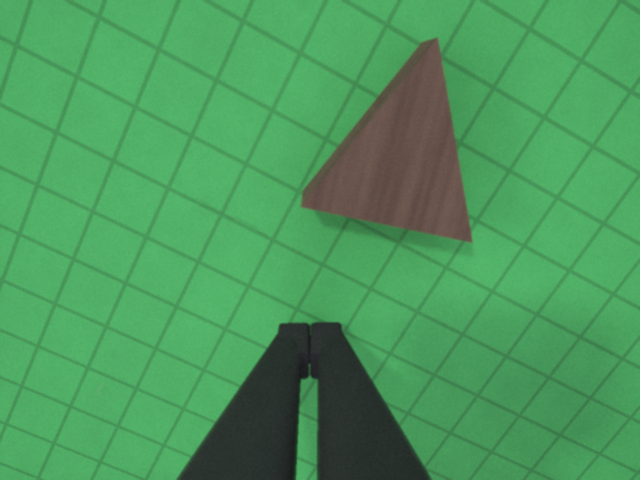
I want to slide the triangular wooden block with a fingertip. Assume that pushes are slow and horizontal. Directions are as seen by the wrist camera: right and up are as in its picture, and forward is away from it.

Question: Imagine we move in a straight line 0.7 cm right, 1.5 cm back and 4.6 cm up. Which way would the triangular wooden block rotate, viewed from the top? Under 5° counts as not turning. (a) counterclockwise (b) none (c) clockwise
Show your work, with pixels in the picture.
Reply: The push goes from [310, 335] to [336, 161].
In the picture, it goes mostly up.
The center of mass is at [397, 160].
The push's line passes left of the center of mass.
Pushing up, left of the center of mass, turns it clockwise.
Answer: c
